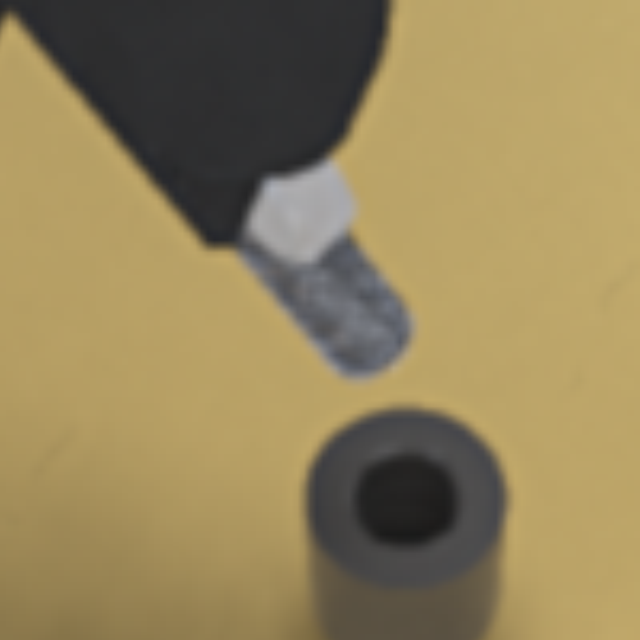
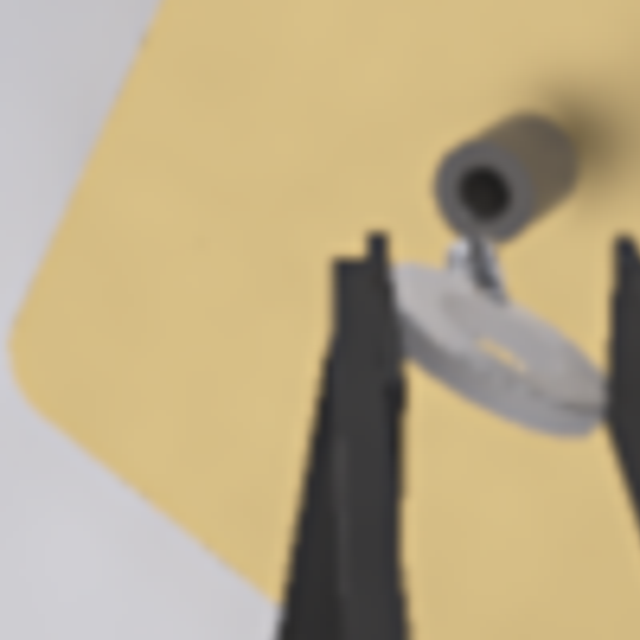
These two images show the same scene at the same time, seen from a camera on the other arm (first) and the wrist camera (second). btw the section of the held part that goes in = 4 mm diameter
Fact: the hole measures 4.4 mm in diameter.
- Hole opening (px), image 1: (405, 496)
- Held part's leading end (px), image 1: (373, 342)
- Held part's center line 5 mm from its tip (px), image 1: (313, 267)
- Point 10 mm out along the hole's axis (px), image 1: (407, 380)
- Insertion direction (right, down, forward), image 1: [0.00, 0.41, 0.91]
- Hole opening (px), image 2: (482, 194)
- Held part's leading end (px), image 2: (471, 260)
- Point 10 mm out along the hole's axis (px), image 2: (424, 232)
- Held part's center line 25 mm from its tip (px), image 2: (503, 399)
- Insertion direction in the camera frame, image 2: [0.48, -0.27, 0.84]
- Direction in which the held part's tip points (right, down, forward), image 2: [-0.01, -0.31, 0.95]
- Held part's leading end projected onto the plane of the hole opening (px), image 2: (510, 232)
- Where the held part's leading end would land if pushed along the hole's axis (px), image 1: (374, 425)
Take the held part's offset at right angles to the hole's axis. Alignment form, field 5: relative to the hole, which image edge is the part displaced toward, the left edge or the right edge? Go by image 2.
Right edge
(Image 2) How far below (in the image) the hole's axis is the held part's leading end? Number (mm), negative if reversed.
2.7
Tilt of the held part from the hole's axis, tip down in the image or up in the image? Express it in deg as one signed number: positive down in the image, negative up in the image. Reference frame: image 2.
0
